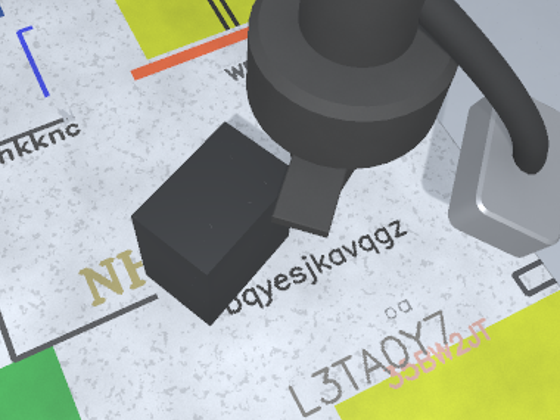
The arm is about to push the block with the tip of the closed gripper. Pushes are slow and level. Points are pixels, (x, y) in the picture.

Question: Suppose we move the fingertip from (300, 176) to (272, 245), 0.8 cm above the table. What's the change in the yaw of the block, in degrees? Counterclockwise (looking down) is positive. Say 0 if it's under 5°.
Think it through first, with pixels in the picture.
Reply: In the picture, it goes mostly down.
The center of mass is at (217, 227). Projected to the push's height, it's at (218, 249).
The push's line passes right of the center of mass.
Pushing down, right of the center of mass, turns it clockwise.
Answer: -30
